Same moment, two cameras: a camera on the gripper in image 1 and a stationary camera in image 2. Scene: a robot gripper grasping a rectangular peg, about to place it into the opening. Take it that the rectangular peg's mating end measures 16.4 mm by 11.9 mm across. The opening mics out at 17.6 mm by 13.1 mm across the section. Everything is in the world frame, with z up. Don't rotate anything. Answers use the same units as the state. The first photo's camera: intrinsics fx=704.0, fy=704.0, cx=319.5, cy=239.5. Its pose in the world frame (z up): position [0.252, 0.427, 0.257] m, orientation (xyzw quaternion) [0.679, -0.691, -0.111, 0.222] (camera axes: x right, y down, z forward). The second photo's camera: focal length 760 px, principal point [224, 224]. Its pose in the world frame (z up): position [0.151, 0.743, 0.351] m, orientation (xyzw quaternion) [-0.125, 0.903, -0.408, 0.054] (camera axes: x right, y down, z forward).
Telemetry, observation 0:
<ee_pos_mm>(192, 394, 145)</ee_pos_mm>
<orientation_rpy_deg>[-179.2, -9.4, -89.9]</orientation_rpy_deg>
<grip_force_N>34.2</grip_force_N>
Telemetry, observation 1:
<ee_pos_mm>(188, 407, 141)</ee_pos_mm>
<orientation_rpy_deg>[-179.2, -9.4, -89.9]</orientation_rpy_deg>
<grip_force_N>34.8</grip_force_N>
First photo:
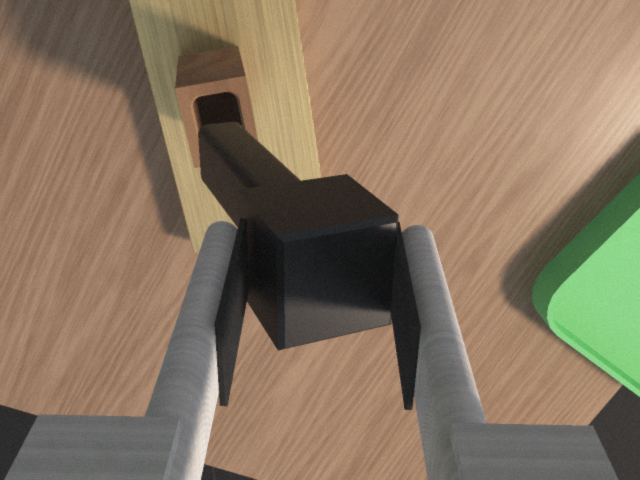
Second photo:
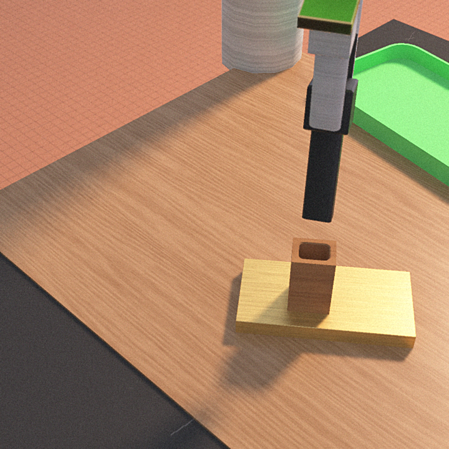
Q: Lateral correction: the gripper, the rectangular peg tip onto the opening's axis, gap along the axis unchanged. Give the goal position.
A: (188, 407, 141)
